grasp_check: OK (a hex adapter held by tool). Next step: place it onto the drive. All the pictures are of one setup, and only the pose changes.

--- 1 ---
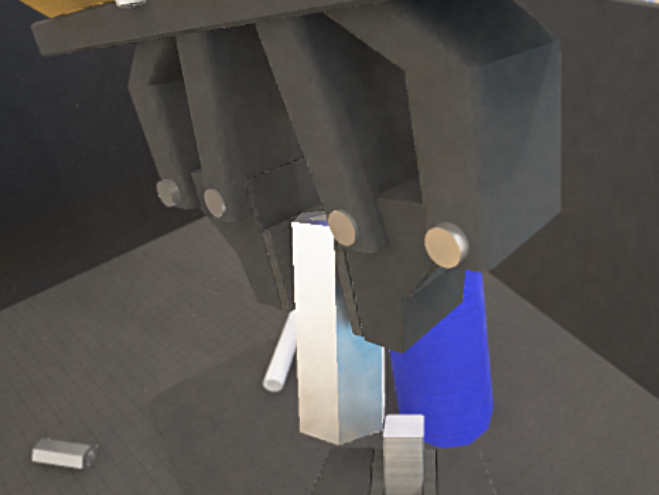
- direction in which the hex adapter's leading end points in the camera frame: [0.00, 0.99, 0.16]

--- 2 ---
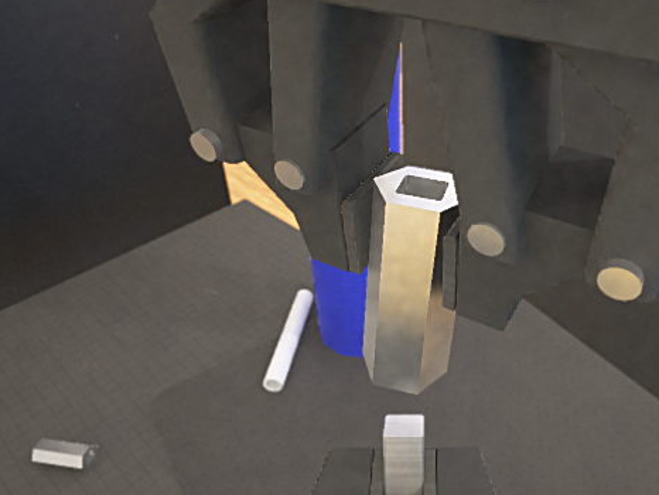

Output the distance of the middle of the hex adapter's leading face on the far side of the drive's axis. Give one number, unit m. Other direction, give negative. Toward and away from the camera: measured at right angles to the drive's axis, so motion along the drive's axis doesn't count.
0.006
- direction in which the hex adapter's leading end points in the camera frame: [-0.10, 0.89, 0.45]

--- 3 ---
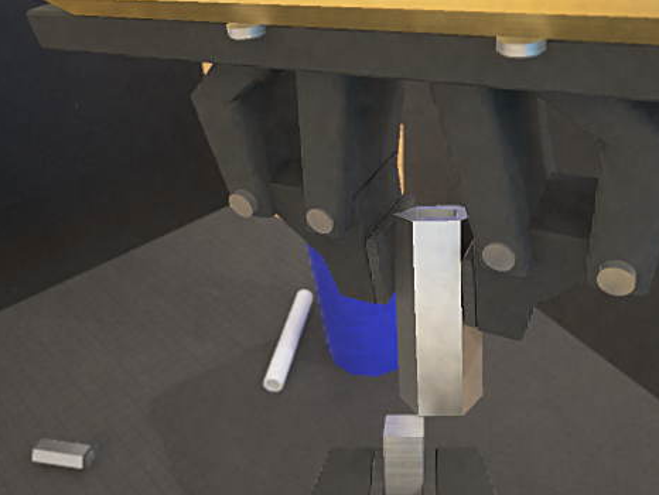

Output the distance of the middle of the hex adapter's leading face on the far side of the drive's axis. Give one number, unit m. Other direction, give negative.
0.008
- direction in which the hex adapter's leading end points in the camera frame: [0.02, 0.98, 0.18]
